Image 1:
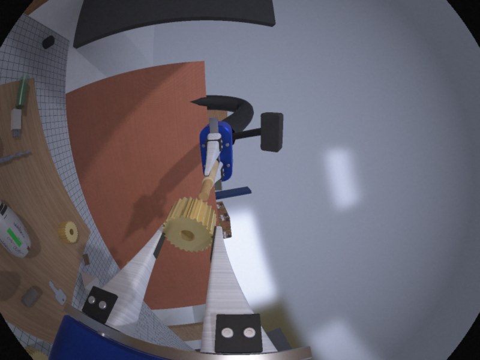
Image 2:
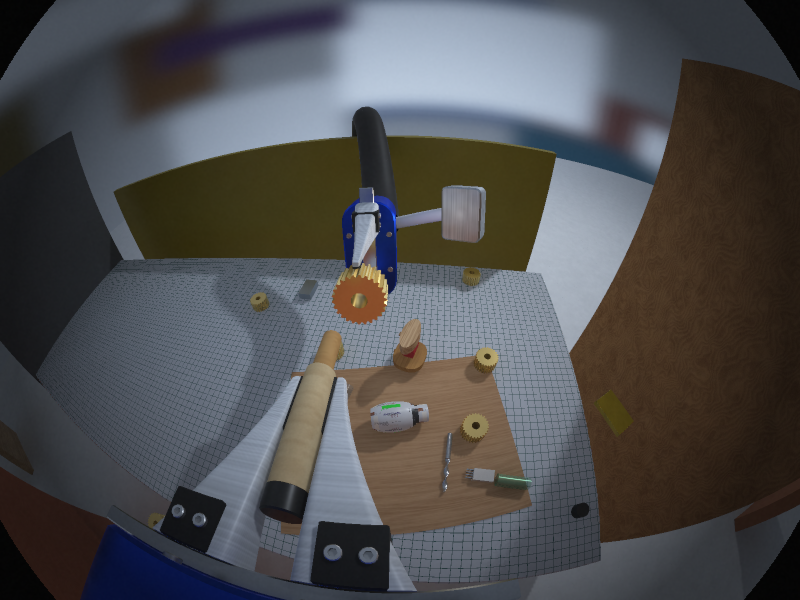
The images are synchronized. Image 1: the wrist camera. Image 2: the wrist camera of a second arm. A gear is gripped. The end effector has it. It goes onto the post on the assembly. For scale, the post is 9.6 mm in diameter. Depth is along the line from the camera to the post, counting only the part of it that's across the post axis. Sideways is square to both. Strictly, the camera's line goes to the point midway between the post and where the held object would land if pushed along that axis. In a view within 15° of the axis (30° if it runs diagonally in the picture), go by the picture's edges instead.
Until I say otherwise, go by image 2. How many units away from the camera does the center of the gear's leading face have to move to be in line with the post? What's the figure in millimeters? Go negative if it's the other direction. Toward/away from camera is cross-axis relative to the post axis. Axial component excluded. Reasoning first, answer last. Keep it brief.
Image 2: leading end at (359, 300), post at (332, 338)
Image 1: leading end at (193, 216), post at (203, 196)
Let g be the gap along the axis, d the offset away from image 2's camera, and s the offset to the right in image 2
s ≈ 8.3 mm
In image 2 it looks 26.9 mm out along the axis: 0.61 g - 0.79 d + 0.04 s = 26.9
In image 1 it looks 16.1 mm out along the axis: 0.58 g + 0.54 d - 0.61 s = 16.1
Solving: g = 39.4 mm, d = -3.2 mm
Final answer: +3.2
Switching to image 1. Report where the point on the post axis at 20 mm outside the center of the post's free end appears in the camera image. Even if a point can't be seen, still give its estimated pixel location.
(199, 209)
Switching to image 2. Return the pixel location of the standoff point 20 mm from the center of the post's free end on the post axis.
(339, 317)
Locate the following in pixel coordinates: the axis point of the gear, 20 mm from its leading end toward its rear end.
(362, 287)
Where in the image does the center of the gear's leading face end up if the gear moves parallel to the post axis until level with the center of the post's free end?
(349, 338)
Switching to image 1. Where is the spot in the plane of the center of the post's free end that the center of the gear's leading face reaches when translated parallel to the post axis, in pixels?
(202, 188)
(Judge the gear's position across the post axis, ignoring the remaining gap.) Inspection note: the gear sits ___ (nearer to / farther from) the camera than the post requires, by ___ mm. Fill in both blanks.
Nearer to, 8.2 mm
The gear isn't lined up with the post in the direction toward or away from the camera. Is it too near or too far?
Too near
